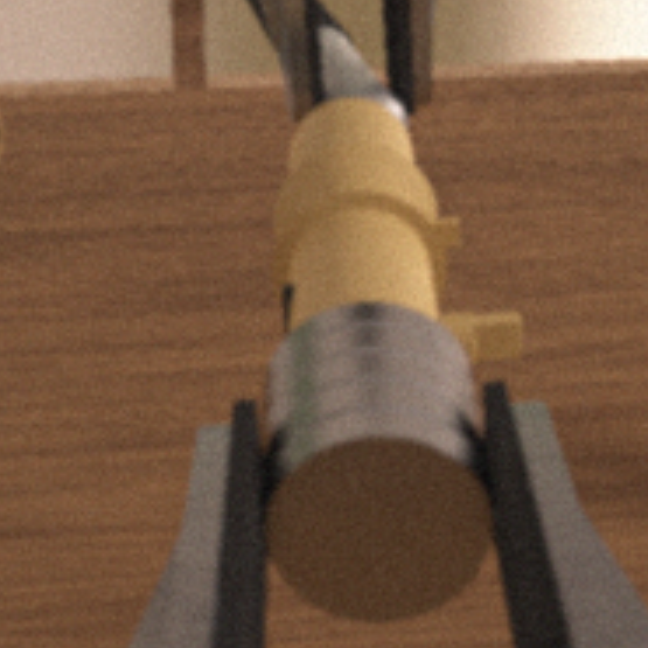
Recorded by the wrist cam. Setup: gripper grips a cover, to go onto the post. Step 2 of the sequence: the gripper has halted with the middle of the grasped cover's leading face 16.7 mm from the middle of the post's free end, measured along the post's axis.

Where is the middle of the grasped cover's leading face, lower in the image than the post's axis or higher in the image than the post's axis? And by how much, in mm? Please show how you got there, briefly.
Leading end at [350, 155], post at [372, 134]
Gap along the axis ≈ 16.7 mm
Pushed straight on, it lands at [334, 129]
Its miss has a component of 5.0 px up in the image
Scale that way ≈ 6.18 px/mm
Offset = 5.0 / 6.18 = 0.8 mm
Answer: Higher, 0.8 mm
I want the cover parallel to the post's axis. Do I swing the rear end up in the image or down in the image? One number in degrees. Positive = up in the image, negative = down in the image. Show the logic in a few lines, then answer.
Leading end at [350, 155]
50 mm back along its center line: [361, 299]
If it were straight, that would be at [411, 258]
The difference has a component of 42.6 px down in the image
At about 7.85 px/mm, that's 42.6 / 7.85 = 5.4 mm
Its rear end leans asin(5.4 / 50) = 6° that way, so its leading end points up in the image
Answer: 6
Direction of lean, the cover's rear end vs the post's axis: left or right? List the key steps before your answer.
Leading end at [350, 155]
50 mm back along its center line: [361, 299]
If it were straight, that would be at [411, 258]
The difference has a component of 47.4 px left
At about 8.18 px/mm, that's 47.4 / 8.18 = 5.8 mm
Its rear end leans asin(5.8 / 50) = 7° that way, so its leading end points right
Answer: Left
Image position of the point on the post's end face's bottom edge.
[371, 161]
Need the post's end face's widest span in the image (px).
56 px
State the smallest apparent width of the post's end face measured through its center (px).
53 px
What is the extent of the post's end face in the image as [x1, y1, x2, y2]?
[345, 107, 399, 161]
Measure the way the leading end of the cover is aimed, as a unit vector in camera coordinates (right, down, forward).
[0.05, -0.48, 0.88]
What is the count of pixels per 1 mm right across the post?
6.2
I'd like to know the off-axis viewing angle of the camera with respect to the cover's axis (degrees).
20°
